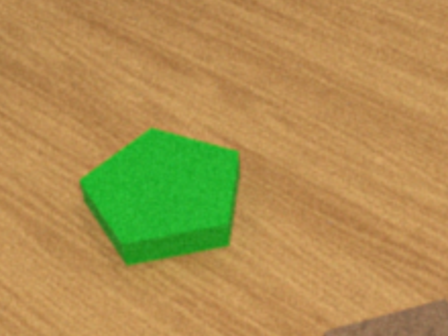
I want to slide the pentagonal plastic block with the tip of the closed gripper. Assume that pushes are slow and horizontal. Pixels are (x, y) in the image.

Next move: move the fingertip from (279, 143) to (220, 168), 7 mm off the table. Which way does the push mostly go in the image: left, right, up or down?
left

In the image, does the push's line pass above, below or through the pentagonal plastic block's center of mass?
Through it

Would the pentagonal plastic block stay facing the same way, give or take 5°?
Yes.
